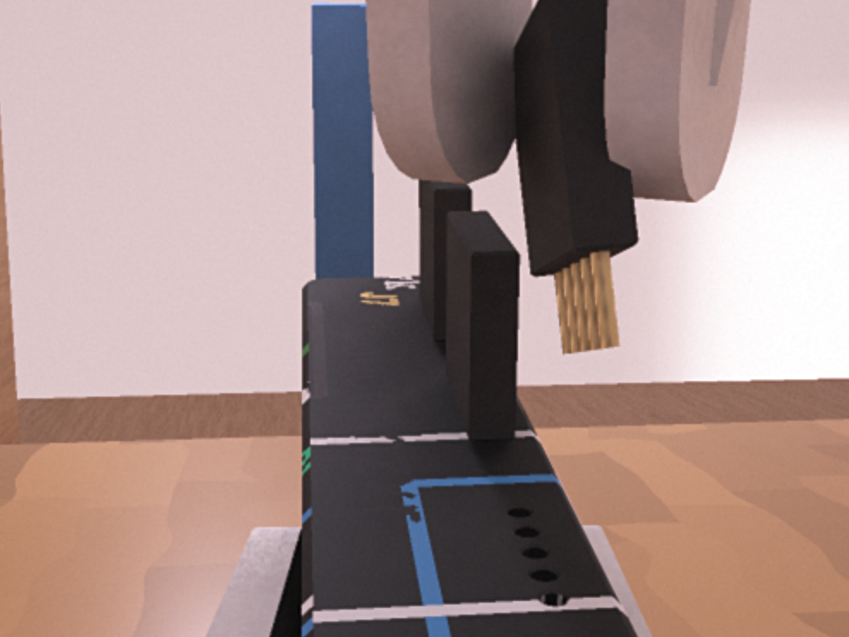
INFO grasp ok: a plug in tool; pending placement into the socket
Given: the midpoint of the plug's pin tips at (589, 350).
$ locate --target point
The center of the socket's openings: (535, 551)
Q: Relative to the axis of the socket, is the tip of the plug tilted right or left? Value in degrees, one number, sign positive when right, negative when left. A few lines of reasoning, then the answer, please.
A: Tip at (589, 350)
20 mm back along its center line: (560, 90)
If it were straight, that would be at (602, 81)
The difference has a component of 41.4 px left
At about 13.77 px/mm, that's 41.4 / 13.77 = 3.0 mm
Its tail end leans asin(3.0 / 20) = 9° that way, so its tip points right
Answer: 9

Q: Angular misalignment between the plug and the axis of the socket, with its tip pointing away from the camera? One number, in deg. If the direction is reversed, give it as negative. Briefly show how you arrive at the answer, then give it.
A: If it were straight, the plug would be seen about 72° from end-on
It's seen about 90° from end-on
Its tail end leans 90 - 72 = 18° away from the camera, so its tip points toward the camera
Answer: -18

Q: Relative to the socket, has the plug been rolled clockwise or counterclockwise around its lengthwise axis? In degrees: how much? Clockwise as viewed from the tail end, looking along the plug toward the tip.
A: clockwise, 1 degree

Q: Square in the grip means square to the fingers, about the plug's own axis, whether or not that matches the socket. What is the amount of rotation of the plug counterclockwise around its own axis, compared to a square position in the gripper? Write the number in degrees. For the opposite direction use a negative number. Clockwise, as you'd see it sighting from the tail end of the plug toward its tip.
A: 30

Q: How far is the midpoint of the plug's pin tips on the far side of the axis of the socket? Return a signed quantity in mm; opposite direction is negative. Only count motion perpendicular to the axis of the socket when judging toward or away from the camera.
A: 3.7

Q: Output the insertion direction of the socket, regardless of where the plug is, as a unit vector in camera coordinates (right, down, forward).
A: [0.01, 0.94, 0.33]

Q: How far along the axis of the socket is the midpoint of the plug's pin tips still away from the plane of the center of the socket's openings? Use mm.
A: 15.4 mm

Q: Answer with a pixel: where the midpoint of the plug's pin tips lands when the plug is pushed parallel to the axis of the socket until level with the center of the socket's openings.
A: (580, 531)
